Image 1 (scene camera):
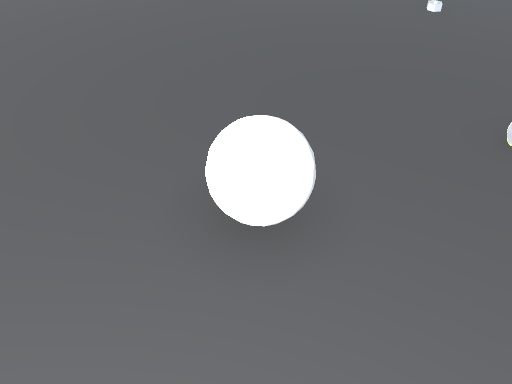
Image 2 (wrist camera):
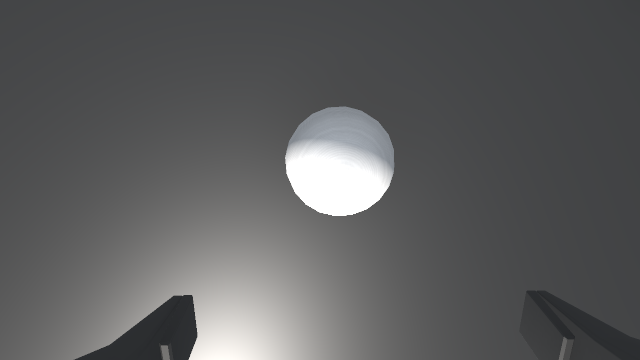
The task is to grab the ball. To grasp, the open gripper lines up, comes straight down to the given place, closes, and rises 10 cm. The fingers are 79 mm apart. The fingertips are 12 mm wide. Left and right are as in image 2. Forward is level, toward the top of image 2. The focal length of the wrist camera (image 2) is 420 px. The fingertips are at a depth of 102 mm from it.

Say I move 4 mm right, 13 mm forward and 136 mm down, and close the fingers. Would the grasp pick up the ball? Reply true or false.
false

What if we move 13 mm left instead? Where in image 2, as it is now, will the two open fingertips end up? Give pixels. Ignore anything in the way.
(139, 315) and (466, 311)

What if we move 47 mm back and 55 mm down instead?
(243, 326) and (440, 323)

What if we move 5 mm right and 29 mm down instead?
(239, 255) and (495, 251)
